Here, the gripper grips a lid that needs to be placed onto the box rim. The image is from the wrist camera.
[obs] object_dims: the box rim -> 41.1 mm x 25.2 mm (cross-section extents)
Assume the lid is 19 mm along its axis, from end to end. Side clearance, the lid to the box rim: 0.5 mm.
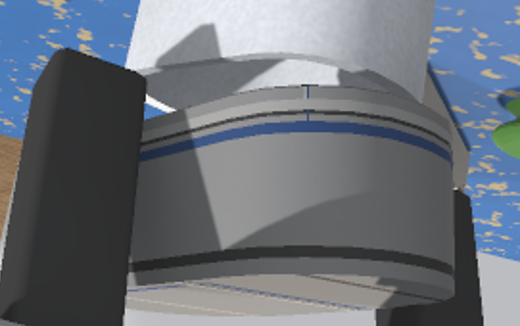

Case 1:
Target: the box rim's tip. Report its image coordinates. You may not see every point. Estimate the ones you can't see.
(264, 97)
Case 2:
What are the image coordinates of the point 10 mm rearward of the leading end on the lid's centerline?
(261, 222)
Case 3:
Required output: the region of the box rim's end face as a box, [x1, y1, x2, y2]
[123, 52, 419, 131]
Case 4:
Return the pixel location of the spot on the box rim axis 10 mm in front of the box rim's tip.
(250, 173)
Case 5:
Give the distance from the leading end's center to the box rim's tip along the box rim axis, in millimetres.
6.6
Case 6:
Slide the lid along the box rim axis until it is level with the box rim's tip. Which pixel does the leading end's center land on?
(273, 91)
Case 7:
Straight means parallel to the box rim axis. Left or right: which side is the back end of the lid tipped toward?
Right
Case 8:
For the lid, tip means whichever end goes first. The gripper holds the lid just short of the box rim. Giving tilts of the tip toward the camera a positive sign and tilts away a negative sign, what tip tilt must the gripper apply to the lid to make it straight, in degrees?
+2°
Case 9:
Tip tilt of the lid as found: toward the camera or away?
As found, the tip is tilted 2° away from the camera.
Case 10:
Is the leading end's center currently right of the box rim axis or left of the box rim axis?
right
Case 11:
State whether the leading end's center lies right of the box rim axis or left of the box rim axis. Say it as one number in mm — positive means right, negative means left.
0.9
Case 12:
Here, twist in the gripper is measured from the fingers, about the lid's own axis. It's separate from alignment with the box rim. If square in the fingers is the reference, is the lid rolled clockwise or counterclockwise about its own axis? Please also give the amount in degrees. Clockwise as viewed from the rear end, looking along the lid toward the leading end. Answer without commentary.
19° clockwise
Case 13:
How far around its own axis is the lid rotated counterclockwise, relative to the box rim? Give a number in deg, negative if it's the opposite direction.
2
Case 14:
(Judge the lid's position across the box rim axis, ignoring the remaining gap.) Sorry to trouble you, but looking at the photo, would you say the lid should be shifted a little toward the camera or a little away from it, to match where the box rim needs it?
away
